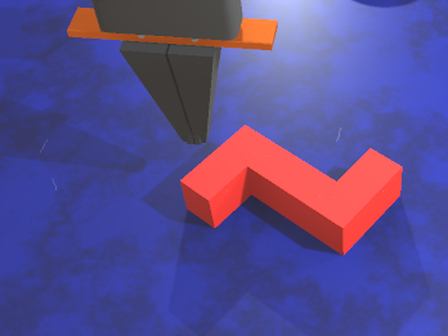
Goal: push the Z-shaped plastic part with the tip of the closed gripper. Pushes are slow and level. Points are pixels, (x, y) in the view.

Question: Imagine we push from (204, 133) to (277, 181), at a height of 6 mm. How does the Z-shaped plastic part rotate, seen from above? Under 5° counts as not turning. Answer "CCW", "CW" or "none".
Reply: none
